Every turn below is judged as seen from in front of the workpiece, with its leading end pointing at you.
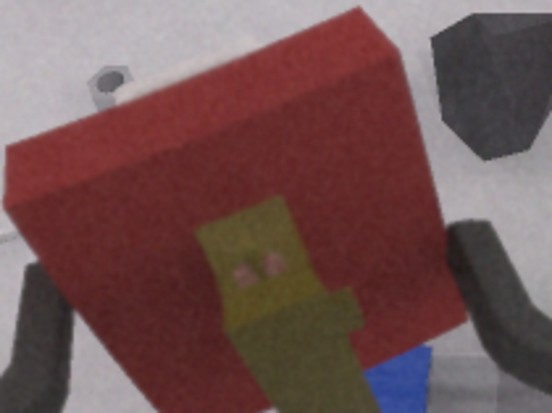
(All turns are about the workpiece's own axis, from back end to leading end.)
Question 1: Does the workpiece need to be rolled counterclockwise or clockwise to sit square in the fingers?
counterclockwise
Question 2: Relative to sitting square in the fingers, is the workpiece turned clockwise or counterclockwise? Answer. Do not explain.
clockwise
